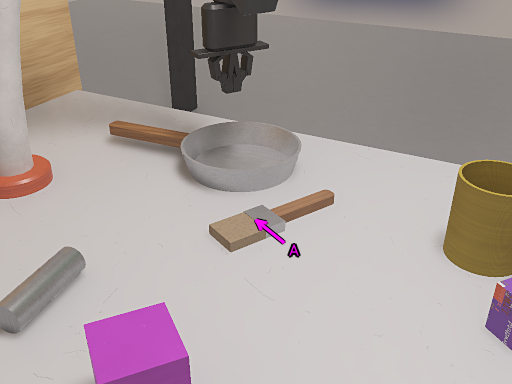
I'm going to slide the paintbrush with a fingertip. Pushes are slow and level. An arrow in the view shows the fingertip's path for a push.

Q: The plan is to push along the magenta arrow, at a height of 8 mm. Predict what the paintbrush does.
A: It slides, and turns clockwise by about 15° (seen from above).

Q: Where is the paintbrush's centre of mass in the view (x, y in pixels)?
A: [269, 219]
